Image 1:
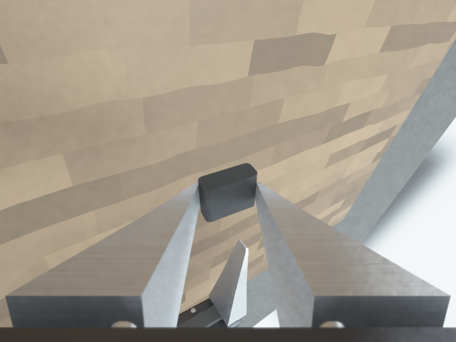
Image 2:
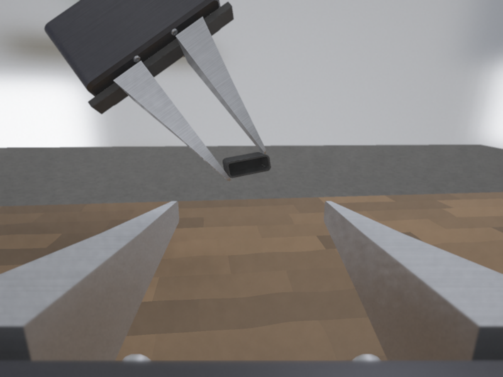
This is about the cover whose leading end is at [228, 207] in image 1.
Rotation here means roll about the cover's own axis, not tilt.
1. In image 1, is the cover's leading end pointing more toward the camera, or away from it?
Away

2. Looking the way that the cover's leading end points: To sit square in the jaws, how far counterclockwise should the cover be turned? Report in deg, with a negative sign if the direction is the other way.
-26
